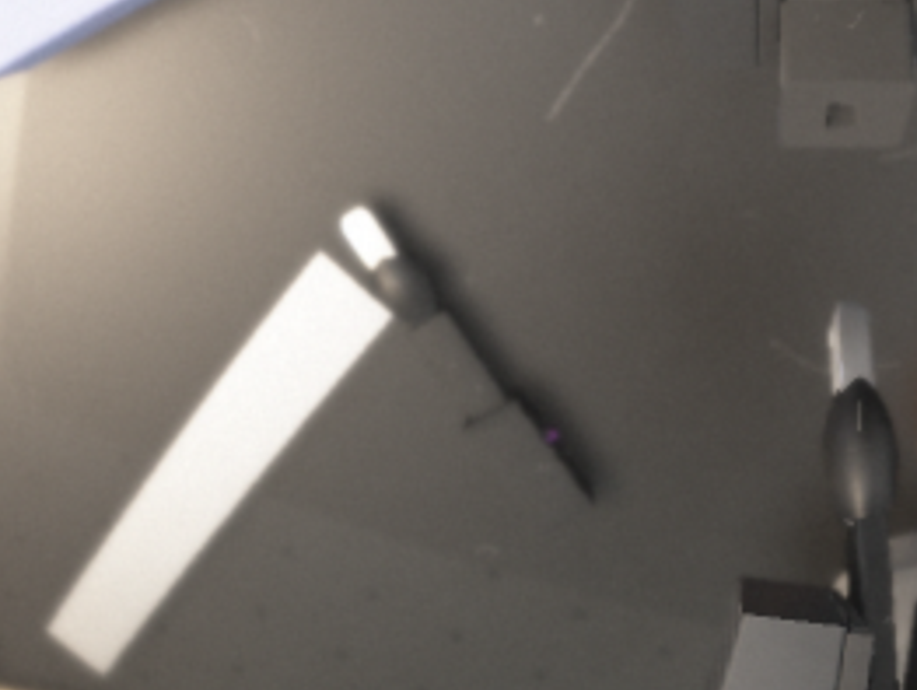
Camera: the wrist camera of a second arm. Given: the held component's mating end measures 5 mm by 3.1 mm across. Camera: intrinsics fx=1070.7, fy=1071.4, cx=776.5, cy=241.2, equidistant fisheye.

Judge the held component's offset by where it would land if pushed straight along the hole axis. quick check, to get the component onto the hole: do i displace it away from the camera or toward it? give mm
away from the camera, 1.5 mm
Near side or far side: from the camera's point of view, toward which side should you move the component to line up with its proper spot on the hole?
Far side
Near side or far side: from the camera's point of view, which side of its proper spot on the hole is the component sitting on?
Near side
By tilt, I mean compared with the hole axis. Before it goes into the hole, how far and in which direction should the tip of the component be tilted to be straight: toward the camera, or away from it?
13° toward the camera
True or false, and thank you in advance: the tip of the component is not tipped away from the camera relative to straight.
False
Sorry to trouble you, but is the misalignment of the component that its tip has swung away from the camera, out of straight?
Yes
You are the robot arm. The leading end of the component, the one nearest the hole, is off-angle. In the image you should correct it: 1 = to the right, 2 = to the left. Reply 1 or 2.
1
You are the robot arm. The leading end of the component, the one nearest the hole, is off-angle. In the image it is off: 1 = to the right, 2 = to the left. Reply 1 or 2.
2
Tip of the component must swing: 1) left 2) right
2
